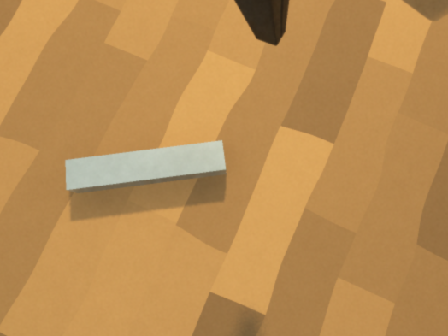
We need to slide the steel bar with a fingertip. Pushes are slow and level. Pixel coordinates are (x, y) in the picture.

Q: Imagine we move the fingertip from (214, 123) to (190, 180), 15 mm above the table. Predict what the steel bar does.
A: It slides, and turns clockwise by about 25° (seen from above).
